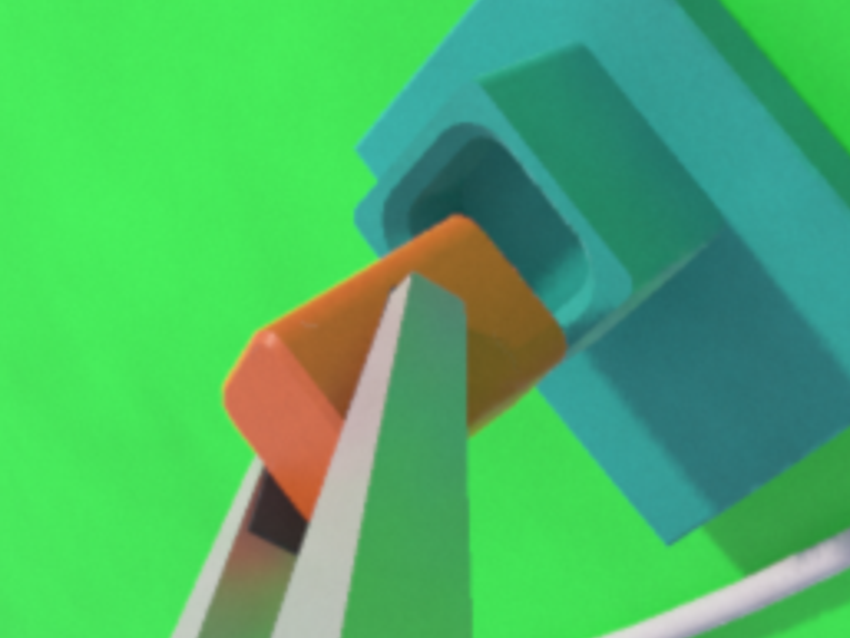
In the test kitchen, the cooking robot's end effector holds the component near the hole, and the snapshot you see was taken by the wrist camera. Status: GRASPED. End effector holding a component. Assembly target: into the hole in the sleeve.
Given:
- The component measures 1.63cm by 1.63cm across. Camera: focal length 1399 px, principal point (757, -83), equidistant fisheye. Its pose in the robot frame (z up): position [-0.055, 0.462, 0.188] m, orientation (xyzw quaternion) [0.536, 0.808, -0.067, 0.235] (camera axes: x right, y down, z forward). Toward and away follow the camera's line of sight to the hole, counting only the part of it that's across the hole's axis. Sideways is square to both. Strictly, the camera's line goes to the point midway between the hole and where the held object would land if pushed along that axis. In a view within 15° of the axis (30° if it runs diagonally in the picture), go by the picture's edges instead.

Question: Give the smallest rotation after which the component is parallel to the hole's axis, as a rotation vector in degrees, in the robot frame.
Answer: [-3, -9, 0]
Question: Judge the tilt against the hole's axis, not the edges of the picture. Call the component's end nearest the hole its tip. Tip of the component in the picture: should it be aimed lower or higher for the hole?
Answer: lower
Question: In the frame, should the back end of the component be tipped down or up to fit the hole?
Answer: up
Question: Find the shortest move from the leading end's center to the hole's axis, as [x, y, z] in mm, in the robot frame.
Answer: [0.6, -6.8, 0.0]
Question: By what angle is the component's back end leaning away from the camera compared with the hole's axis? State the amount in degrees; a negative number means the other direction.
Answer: 9
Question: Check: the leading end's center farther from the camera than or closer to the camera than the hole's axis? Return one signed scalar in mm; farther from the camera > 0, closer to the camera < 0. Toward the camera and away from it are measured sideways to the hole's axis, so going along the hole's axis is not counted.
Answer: -4.3
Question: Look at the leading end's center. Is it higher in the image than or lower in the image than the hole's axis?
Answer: lower
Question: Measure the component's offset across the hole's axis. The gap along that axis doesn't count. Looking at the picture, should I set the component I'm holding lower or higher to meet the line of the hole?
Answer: higher
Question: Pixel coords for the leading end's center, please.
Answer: (487, 311)
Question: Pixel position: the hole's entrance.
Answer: (482, 250)
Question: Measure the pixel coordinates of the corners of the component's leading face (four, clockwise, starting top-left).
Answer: (468, 211), (573, 339), (506, 403), (410, 285)
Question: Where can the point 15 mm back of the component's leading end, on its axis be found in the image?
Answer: (371, 387)
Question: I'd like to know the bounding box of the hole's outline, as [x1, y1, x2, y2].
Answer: [383, 125, 592, 367]
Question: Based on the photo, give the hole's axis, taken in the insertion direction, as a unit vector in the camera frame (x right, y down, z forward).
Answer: [0.45, -0.14, 0.88]
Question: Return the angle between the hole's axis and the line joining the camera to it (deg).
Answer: 44
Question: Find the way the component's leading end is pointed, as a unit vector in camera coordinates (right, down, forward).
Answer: [0.54, -0.26, 0.80]
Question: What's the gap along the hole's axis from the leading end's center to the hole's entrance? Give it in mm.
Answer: 7.9 mm
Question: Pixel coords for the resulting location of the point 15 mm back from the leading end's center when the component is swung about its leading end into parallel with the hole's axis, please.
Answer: (381, 374)
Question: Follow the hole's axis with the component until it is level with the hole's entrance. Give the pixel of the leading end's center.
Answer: (537, 281)
